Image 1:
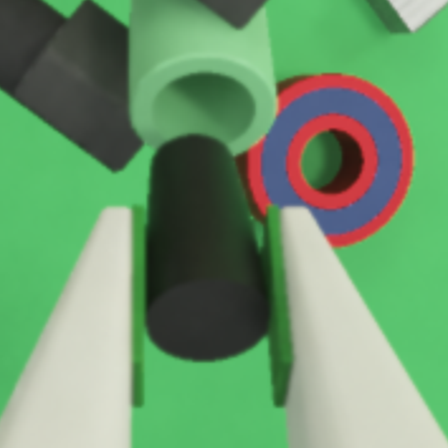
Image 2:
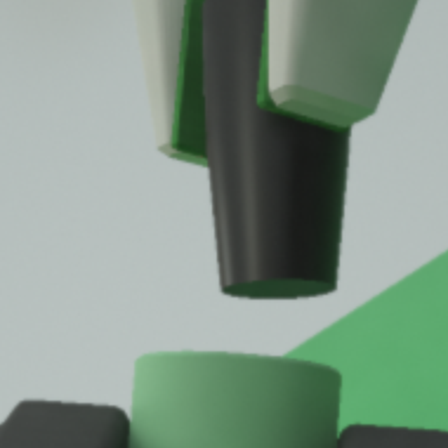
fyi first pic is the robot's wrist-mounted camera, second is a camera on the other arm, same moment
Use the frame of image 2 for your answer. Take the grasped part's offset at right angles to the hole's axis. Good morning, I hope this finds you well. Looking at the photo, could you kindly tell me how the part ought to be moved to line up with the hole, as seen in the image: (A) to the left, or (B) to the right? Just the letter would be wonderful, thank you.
A
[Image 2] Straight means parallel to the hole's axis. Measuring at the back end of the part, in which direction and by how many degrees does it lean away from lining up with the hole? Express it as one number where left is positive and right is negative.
+5°
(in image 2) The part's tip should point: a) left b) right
a
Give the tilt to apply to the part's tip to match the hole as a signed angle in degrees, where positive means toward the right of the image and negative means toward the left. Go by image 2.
-5°
